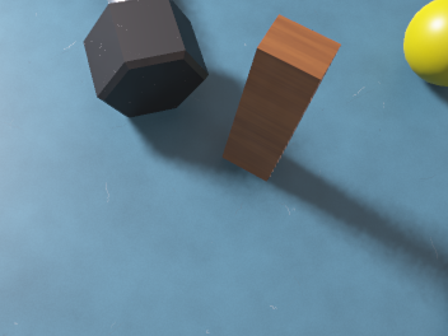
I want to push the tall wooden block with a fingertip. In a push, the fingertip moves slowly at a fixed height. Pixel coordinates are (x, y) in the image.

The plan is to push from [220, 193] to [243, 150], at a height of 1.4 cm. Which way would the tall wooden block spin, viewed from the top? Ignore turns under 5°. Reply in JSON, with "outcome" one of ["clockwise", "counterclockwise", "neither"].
{"outcome": "clockwise"}
